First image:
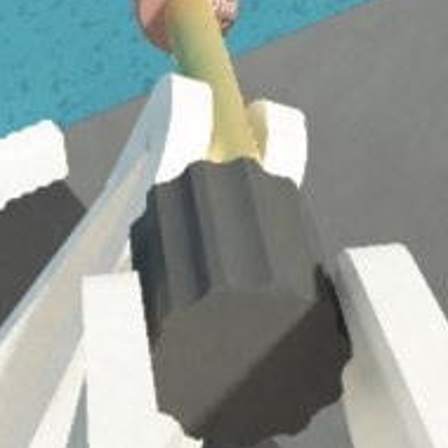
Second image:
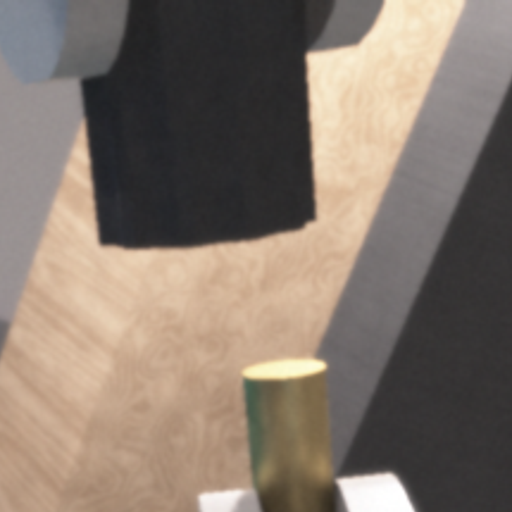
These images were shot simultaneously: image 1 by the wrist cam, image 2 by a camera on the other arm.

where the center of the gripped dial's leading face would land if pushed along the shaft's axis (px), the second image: (219, 370)
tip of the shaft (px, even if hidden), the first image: (244, 215)
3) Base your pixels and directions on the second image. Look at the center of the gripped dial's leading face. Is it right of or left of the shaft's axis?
left
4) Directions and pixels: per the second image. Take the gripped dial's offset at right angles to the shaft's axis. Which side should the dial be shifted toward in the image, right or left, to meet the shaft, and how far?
Right, 5 mm
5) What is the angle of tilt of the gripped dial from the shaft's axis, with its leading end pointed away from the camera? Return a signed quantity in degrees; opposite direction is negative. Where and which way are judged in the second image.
2
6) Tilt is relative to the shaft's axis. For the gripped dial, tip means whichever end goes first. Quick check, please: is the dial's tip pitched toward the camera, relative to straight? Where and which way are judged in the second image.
No
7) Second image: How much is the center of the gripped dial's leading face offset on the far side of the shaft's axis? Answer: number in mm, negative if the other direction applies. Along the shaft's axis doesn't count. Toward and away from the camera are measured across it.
2
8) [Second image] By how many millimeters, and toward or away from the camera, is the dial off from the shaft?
2 mm away from the camera.
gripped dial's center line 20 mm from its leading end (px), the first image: (246, 361)
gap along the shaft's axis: 12 mm
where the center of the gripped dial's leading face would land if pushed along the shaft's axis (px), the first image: (207, 181)
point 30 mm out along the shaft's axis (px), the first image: (289, 380)
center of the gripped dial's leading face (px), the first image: (221, 236)
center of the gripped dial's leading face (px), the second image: (206, 230)
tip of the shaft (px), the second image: (283, 369)
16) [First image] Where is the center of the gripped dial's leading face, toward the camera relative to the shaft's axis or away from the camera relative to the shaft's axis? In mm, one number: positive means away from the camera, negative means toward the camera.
-5
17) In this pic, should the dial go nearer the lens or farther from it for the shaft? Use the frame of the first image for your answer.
Farther
